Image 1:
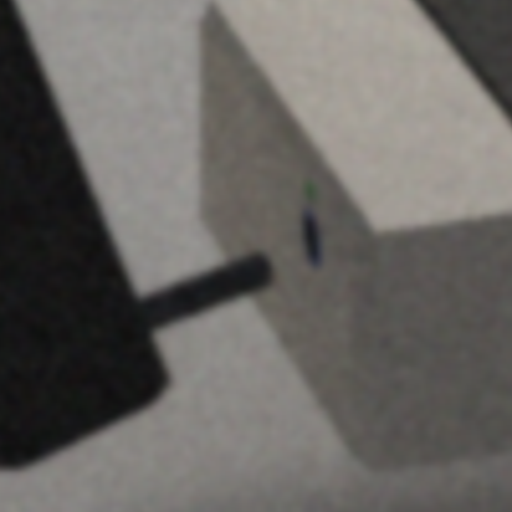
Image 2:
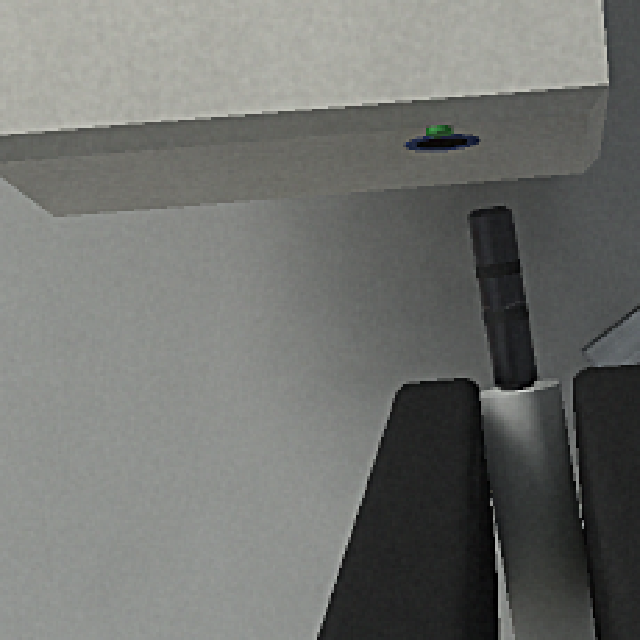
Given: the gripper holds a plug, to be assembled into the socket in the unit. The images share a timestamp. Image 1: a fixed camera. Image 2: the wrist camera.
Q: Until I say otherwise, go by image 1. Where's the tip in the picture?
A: (269, 266)
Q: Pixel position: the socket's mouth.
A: (311, 237)
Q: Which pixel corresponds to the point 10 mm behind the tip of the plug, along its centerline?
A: (167, 305)
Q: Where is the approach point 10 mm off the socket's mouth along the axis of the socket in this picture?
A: (206, 253)
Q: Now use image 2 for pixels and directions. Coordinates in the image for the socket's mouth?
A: (442, 142)
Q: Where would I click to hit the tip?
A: (488, 207)
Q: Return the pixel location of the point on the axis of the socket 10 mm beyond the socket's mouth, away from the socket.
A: (453, 274)
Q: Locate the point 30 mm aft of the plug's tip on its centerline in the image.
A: (548, 586)
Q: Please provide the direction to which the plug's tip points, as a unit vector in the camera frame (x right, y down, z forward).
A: [-0.15, -0.96, -0.23]
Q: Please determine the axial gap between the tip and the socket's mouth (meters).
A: 0.0051 m
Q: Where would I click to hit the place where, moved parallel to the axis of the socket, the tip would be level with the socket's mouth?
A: (482, 140)
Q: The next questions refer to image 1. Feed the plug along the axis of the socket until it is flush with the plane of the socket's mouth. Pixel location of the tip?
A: (323, 258)
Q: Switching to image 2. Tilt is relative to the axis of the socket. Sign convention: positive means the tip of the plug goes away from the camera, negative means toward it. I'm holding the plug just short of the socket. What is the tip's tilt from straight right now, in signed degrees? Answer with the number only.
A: -12
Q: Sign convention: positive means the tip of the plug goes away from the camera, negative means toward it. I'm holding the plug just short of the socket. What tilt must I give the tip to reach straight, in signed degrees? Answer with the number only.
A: 12
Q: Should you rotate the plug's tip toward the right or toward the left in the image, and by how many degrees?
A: Toward the right, 4°
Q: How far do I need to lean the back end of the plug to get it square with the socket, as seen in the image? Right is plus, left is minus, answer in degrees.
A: -4°
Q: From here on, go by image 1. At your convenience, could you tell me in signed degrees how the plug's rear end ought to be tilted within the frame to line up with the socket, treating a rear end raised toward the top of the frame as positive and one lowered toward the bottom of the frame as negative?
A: +12°
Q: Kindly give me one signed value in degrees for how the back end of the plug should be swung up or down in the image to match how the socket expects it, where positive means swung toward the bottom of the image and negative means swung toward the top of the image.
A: -12°
